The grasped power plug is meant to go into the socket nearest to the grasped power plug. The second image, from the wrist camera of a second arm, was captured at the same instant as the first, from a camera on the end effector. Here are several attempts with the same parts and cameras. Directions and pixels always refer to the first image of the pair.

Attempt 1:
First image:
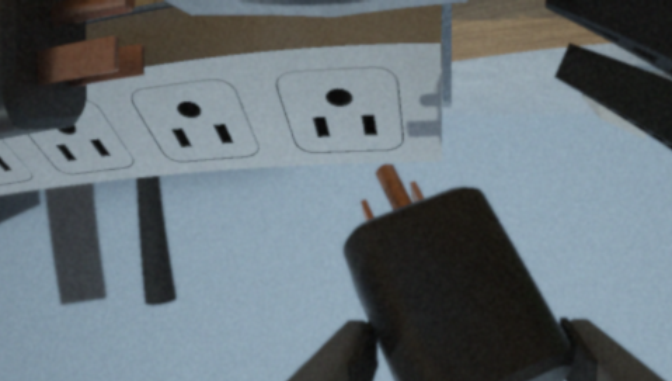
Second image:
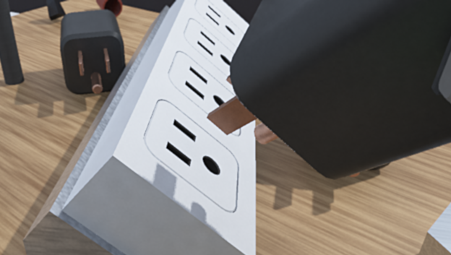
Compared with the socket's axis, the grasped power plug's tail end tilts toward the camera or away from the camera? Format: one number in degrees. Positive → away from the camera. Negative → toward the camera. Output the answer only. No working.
-6

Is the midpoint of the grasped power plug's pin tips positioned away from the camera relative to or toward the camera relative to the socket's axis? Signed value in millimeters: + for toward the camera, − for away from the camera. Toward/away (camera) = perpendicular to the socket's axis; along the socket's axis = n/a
-0.2

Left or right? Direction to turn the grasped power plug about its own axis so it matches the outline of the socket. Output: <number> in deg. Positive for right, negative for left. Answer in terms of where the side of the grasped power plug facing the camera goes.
0

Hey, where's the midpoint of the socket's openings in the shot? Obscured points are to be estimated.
(342, 113)

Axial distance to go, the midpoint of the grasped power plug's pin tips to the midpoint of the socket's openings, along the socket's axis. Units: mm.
21.0 mm

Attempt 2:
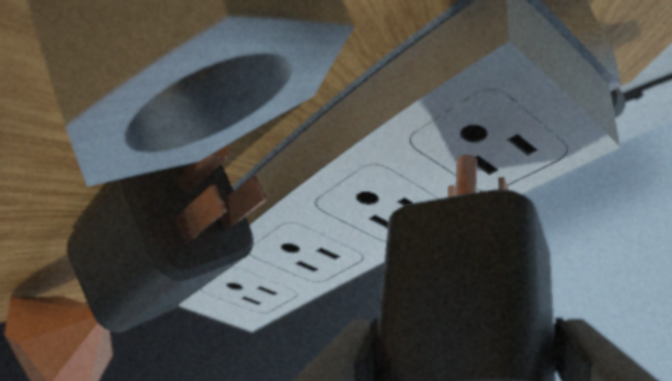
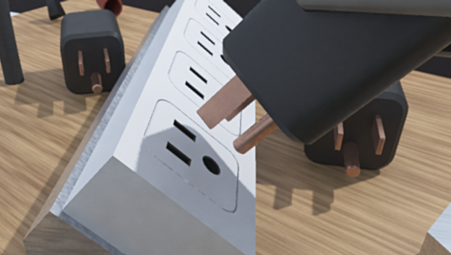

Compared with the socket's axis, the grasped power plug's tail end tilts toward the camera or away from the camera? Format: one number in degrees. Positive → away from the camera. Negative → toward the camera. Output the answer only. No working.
-2

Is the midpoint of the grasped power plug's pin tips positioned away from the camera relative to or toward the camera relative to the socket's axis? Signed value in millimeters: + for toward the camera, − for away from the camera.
-0.5

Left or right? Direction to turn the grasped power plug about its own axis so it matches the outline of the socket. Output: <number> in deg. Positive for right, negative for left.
-26

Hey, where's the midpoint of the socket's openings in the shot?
(489, 145)

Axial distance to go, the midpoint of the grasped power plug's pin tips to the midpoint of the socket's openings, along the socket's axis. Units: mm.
8.9 mm

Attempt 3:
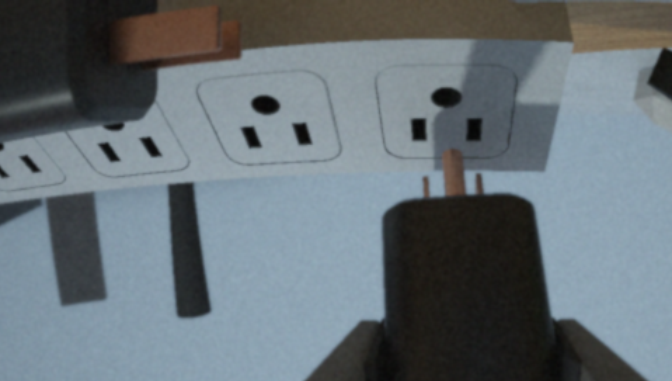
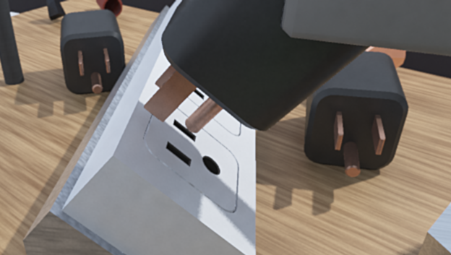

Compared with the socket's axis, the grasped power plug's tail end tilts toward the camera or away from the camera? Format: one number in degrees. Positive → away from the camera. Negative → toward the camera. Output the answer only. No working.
1

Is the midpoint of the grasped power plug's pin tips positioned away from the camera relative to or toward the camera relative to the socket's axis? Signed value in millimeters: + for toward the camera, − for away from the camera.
-12.6

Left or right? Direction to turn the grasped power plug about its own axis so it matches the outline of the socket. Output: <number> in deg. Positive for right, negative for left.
0

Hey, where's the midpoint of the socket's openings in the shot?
(446, 115)

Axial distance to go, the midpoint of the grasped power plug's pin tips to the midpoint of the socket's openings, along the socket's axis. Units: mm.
5.7 mm

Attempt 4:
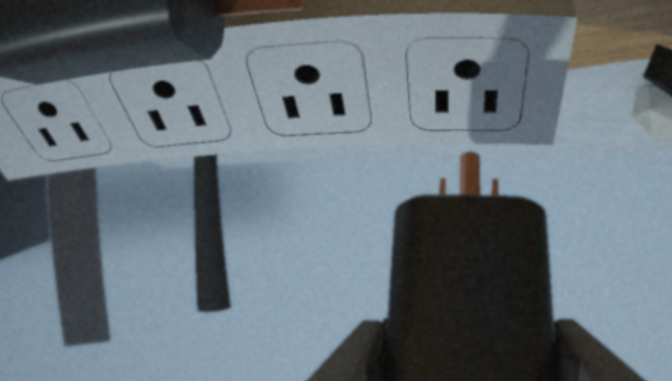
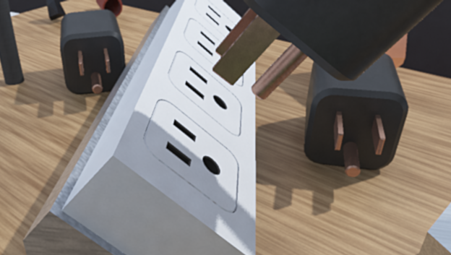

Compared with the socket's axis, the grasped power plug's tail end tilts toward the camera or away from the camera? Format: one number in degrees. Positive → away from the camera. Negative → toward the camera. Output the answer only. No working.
3

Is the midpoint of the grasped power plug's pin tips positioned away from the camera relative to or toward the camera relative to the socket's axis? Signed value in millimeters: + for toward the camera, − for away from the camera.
-6.5

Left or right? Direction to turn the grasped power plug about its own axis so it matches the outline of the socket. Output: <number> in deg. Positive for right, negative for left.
0

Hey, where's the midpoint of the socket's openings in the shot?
(466, 87)

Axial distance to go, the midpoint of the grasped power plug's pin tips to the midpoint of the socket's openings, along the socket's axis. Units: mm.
23.6 mm

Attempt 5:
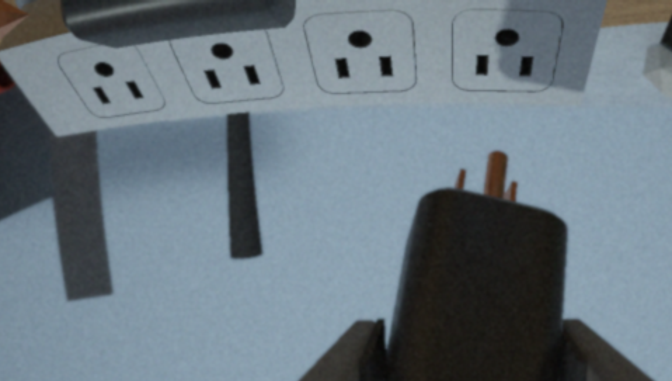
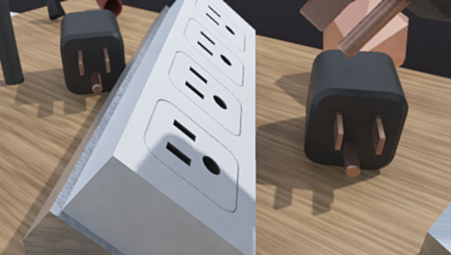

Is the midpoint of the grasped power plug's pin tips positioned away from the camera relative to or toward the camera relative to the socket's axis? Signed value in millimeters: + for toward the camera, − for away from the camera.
2.9

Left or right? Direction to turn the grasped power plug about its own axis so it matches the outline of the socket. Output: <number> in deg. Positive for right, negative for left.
-12

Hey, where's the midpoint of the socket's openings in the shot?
(505, 53)

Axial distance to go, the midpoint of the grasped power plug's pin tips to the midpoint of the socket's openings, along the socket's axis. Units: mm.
43.4 mm
